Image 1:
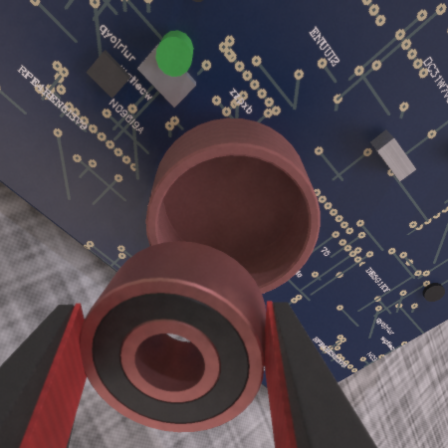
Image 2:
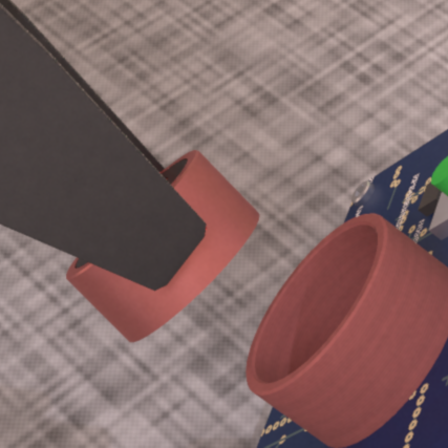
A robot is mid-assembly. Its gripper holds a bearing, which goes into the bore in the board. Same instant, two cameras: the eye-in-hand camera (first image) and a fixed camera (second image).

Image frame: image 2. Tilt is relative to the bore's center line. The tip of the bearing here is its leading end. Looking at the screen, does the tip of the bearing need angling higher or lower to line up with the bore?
Higher

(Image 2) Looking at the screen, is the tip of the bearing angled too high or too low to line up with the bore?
Too low

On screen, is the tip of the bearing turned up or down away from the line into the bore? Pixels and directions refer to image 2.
down

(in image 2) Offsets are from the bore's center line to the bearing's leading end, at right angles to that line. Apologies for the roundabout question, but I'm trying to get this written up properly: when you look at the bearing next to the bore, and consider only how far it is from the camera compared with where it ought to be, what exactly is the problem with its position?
It's too far from the camera

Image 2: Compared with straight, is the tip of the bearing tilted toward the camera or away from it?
The tip is tilted 6.2° toward the camera.

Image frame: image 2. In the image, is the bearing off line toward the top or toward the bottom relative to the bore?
Toward the bottom

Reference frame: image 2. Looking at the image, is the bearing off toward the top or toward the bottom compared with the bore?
It's off toward the bottom of the image.
